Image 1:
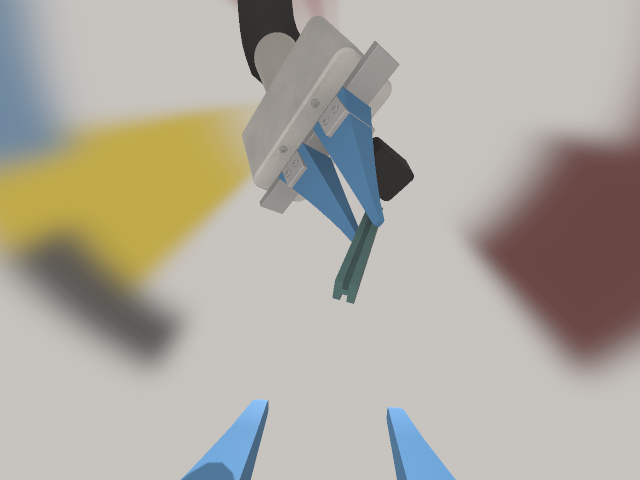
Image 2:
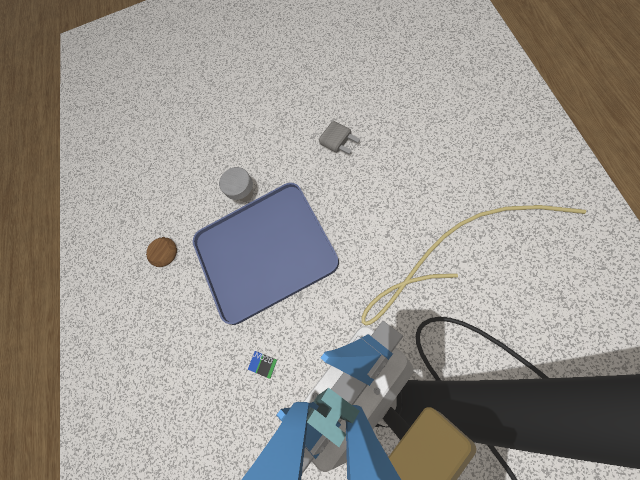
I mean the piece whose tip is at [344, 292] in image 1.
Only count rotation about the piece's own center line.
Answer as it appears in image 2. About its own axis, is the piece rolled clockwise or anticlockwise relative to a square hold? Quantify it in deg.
Clockwise, 31 deg

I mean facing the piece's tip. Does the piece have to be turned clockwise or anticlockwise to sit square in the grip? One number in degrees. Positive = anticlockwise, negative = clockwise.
-31

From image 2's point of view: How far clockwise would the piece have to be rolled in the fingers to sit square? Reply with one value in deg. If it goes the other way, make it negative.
-31

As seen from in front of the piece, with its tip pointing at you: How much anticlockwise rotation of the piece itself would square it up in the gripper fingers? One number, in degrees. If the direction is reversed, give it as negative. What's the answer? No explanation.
-31
